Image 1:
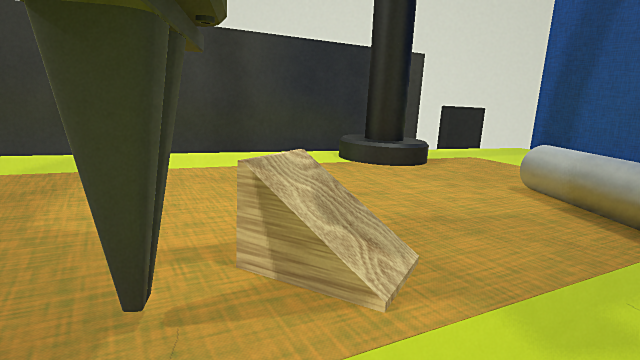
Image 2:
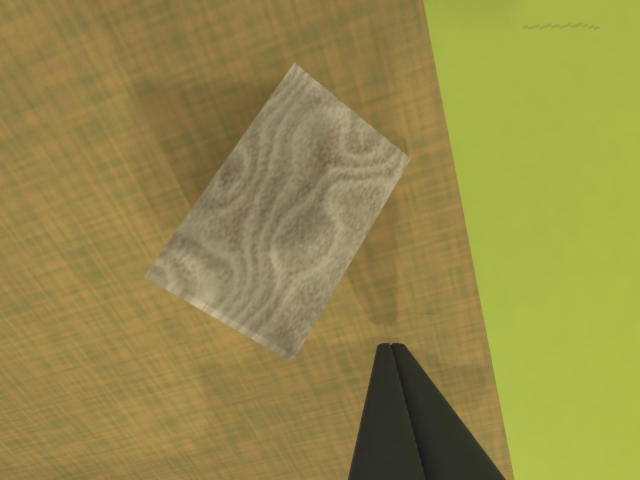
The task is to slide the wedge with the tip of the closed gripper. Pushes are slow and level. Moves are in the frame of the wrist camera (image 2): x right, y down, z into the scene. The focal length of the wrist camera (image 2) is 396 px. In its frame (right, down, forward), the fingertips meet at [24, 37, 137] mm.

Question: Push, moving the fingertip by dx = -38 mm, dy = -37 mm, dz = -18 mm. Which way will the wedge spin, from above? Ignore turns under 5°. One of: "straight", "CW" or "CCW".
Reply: CW

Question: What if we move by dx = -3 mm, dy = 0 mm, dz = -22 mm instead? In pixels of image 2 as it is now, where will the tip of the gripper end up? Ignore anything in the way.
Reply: [392, 367]

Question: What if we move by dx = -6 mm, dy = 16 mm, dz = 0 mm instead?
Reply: [372, 392]

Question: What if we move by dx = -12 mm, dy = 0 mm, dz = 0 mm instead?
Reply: [354, 347]
